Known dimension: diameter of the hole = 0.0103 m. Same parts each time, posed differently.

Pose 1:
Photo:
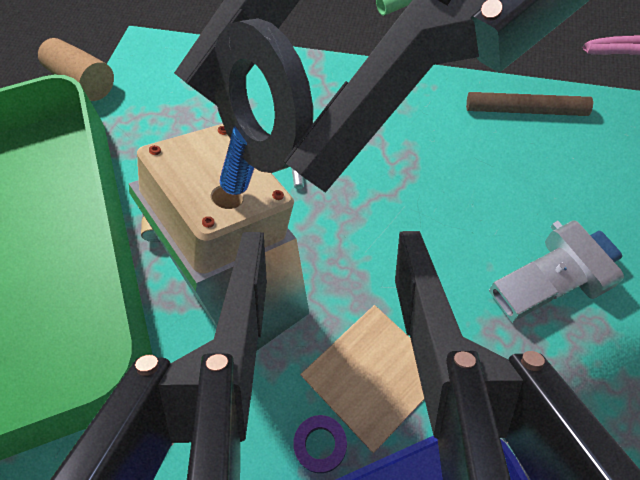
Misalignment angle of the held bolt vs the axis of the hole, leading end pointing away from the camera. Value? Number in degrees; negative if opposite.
+5.8
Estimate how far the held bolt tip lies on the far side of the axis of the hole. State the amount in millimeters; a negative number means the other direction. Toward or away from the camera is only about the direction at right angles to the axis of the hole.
+2
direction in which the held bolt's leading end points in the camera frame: [-0.31, 0.54, 0.78]

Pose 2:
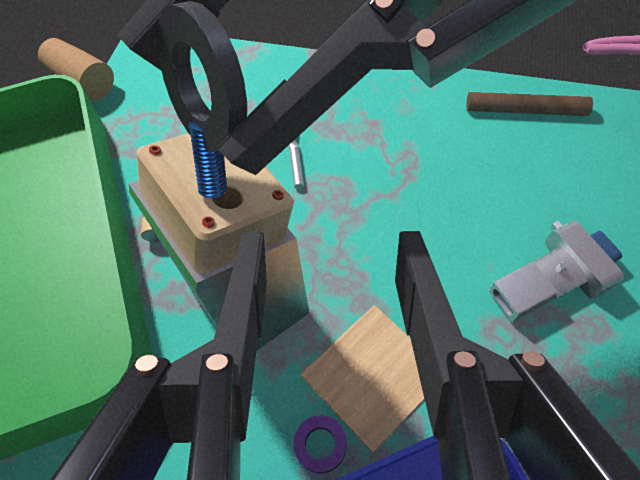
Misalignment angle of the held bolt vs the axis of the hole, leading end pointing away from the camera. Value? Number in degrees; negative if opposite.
-10.0
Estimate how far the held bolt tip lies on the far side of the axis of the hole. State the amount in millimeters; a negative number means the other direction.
0
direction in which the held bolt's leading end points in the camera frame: [-0.04, 0.77, 0.64]

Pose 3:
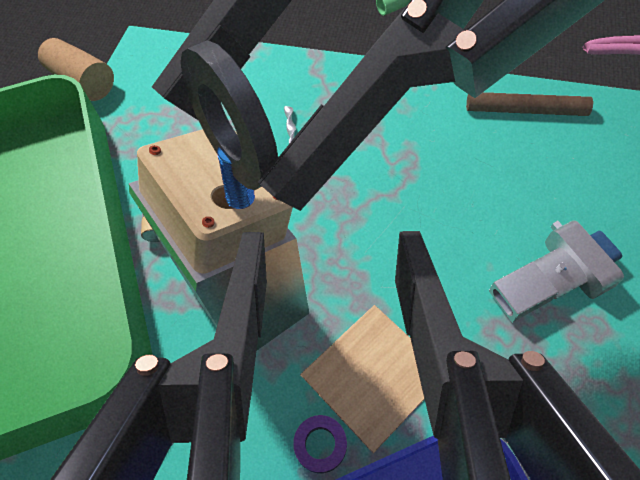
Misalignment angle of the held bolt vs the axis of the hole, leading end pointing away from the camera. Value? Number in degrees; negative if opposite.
+10.3
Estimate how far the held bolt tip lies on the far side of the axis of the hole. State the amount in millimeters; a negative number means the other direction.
-1
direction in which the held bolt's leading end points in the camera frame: [-0.05, 0.51, 0.86]

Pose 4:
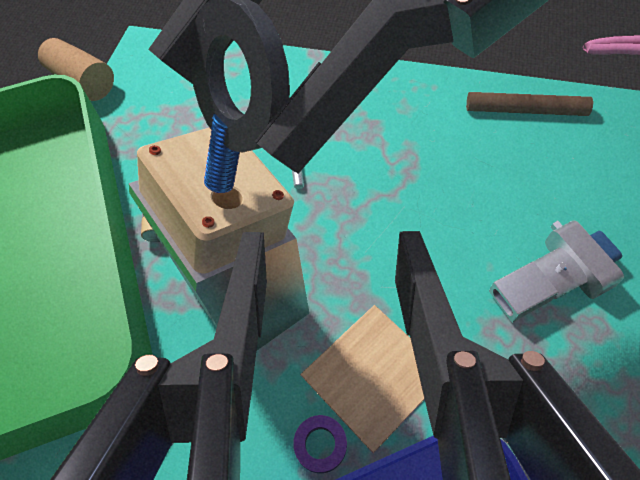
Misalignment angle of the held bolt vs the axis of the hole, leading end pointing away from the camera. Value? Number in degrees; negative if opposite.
-6.1
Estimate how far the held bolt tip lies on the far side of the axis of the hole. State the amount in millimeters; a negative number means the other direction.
-2
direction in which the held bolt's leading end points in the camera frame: [-0.25, 0.71, 0.66]

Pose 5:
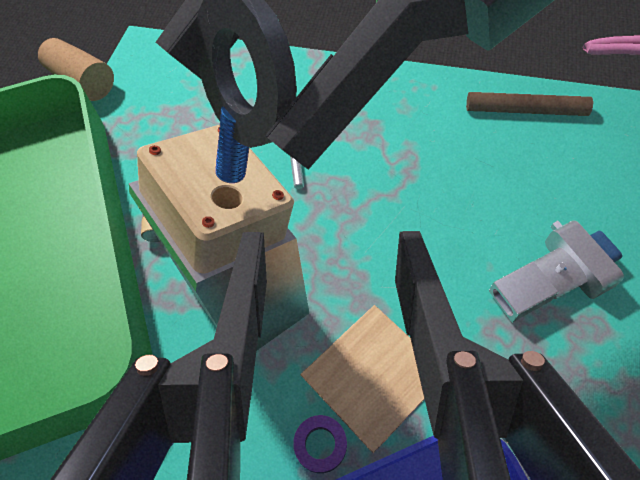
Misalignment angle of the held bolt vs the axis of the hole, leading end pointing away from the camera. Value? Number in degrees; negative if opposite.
0.0
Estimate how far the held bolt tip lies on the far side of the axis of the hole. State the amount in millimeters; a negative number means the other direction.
0
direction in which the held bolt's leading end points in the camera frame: [-0.21, 0.64, 0.74]

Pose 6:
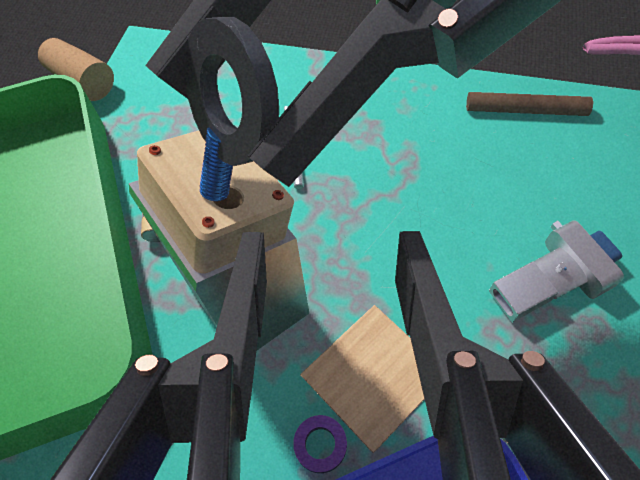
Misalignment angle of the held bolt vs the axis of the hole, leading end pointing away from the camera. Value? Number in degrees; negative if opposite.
-3.8
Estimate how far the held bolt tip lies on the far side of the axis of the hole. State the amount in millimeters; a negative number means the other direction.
+1
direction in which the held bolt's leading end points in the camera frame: [-0.25, 0.68, 0.69]

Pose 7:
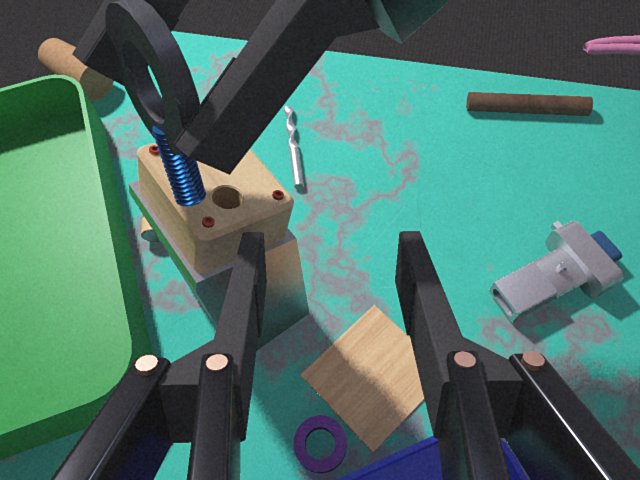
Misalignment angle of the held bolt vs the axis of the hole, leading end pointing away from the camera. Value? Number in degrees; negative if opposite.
-12.8
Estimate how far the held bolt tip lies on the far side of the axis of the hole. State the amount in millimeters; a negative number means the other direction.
-9
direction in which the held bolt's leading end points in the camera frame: [0.11, 0.78, 0.62]

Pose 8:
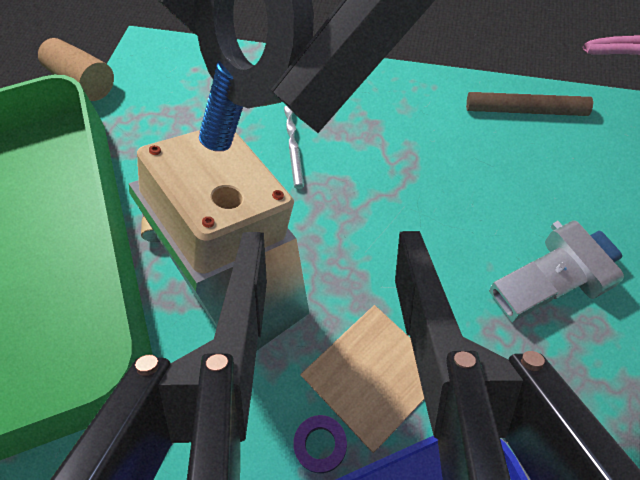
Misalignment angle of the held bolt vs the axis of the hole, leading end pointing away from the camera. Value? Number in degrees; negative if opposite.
-2.0
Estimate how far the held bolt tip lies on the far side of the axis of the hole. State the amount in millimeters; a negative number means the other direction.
-5
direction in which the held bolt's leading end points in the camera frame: [-0.35, 0.64, 0.68]
